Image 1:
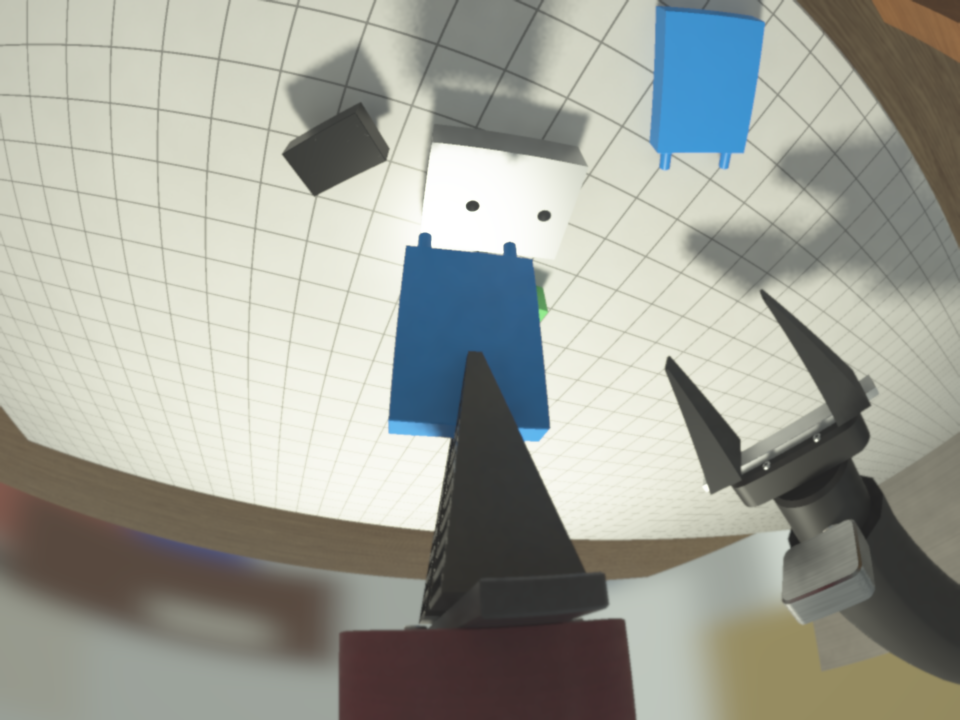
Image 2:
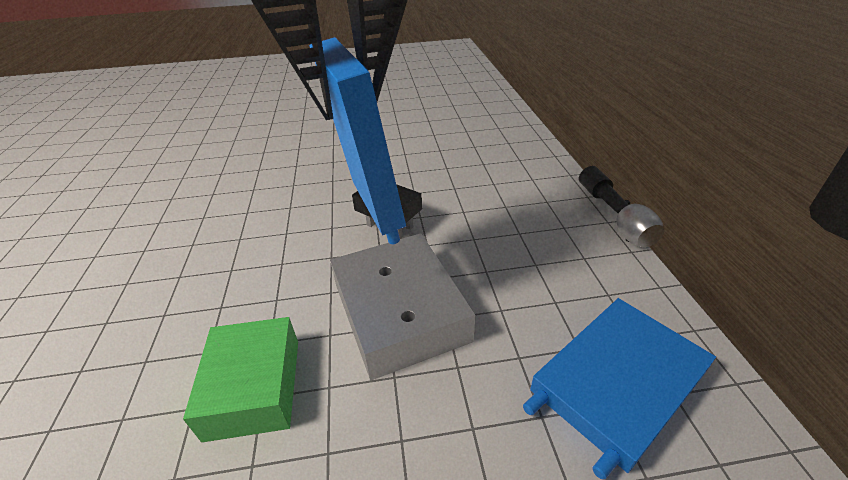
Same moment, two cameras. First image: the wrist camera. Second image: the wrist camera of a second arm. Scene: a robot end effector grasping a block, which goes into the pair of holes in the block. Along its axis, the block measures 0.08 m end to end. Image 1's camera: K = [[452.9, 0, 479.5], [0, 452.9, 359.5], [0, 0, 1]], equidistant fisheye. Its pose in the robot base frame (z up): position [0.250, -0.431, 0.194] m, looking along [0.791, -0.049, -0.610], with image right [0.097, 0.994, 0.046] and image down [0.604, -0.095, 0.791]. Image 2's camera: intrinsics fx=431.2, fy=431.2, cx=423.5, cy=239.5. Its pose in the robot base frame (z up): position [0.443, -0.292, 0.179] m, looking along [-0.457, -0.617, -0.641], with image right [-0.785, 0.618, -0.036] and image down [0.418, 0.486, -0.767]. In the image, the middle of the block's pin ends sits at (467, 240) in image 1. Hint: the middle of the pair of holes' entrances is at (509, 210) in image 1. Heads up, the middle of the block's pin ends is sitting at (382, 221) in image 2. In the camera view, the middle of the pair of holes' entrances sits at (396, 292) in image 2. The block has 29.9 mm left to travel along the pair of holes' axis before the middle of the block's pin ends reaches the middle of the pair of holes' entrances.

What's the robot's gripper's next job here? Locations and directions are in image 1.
Tilt the block's rear end 2° to the right and 7° toward the viewer, pivoting on its leading end. Shift the block 18.6 mm to the right and 8.2 mm away from the viewer. Then slide it straight in.

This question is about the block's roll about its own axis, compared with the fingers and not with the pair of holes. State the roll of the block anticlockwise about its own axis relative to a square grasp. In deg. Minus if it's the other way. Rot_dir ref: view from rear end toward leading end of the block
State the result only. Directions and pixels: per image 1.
0
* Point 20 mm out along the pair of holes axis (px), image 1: (513, 236)
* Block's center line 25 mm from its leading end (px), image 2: (371, 179)
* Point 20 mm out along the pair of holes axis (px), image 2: (392, 263)
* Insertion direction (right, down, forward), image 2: [0.04, 0.77, 0.64]
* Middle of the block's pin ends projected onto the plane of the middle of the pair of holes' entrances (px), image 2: (388, 265)
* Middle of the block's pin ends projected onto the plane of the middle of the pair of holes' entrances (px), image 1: (466, 200)
